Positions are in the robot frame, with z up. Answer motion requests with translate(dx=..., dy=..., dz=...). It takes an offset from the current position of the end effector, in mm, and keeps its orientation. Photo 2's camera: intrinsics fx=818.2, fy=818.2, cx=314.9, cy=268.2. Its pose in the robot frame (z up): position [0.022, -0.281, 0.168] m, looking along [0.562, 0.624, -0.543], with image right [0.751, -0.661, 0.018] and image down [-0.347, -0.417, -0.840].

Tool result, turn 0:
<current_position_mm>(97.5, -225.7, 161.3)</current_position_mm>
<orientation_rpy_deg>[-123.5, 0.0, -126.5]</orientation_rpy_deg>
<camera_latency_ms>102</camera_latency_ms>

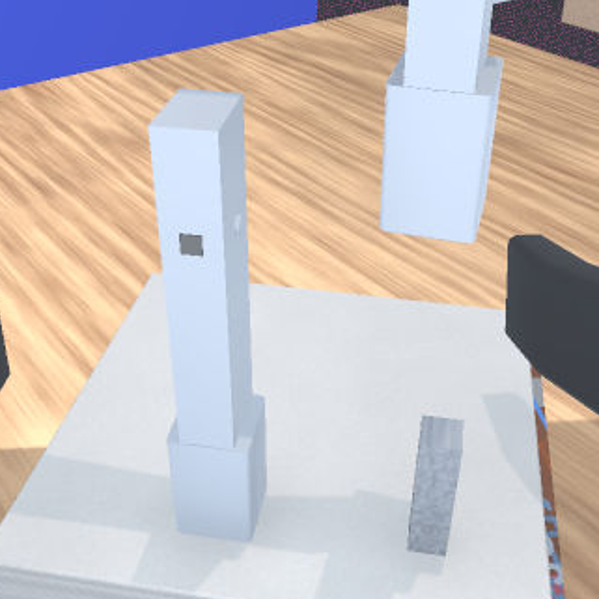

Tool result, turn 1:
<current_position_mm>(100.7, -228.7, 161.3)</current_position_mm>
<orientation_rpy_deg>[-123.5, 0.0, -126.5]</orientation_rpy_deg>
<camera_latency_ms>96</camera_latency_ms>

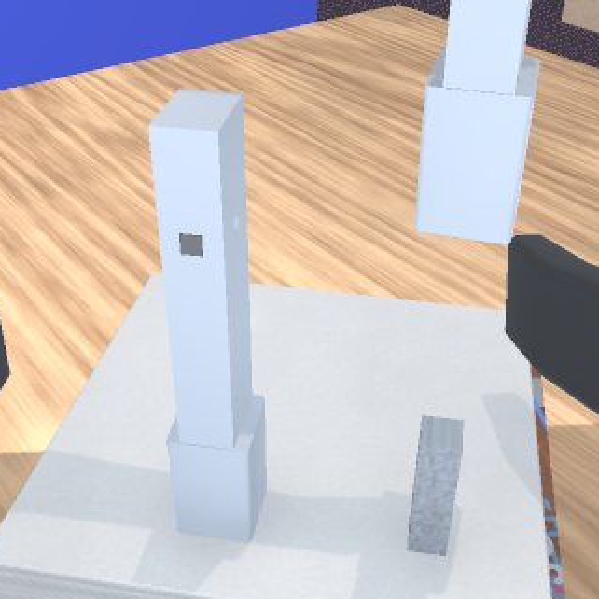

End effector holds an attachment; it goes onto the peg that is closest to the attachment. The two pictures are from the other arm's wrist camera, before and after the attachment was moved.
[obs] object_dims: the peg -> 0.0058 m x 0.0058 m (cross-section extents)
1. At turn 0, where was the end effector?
(97.5, -225.7, 161.3)

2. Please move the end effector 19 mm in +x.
translate(dx=19.0, dy=0.0, dz=0.0)

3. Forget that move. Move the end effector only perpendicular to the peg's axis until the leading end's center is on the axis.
translate(dx=-7.3, dy=-6.0, dz=0.0)
